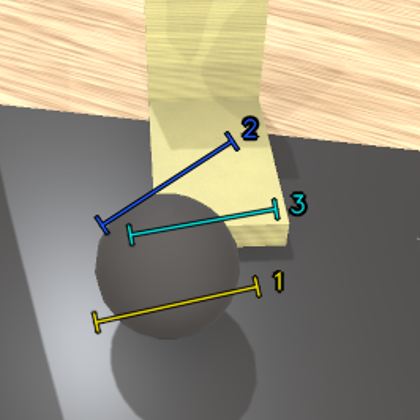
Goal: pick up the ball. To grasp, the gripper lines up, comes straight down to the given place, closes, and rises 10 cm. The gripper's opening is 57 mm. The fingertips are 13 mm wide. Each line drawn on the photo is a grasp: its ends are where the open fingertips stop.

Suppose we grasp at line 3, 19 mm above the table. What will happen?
A finger hits the ball on the way in.
